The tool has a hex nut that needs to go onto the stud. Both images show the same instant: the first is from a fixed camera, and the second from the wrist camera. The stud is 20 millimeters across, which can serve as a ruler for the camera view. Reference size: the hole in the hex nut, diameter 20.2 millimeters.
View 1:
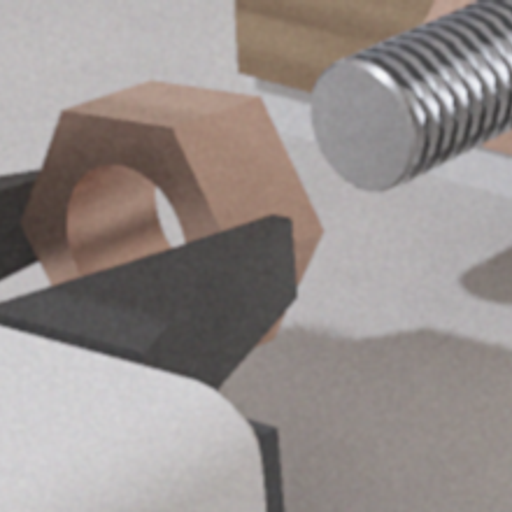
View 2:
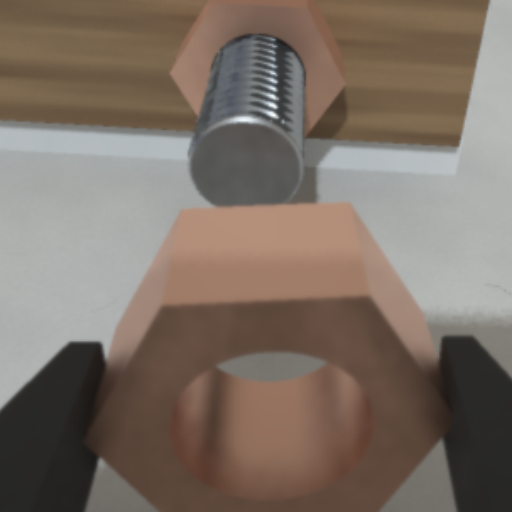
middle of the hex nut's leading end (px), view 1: (214, 209)
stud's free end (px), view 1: (359, 128)
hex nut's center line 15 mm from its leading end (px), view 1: (136, 240)
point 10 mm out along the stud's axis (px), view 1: (312, 150)
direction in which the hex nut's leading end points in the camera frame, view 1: [0.65, -0.35, 0.67]
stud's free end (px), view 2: (245, 169)
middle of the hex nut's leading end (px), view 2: (271, 318)
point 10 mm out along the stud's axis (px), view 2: (240, 204)
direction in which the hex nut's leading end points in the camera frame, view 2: [-0.07, -0.44, 0.89]
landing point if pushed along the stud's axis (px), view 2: (280, 163)
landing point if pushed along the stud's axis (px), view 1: (390, 125)

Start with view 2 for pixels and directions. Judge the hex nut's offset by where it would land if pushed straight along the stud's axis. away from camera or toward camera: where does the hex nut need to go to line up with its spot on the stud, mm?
away from camera, 1.9 mm

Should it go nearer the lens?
No

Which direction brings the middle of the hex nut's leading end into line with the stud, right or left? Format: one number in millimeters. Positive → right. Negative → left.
-5.6

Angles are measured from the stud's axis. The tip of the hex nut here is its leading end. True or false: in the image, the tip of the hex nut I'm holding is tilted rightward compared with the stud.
False

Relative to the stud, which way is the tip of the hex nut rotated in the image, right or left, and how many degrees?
Left, 2 degrees

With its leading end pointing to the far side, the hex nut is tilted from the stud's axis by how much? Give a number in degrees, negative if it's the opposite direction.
+5

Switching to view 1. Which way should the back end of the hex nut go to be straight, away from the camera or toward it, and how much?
Away from the camera, 5 degrees.
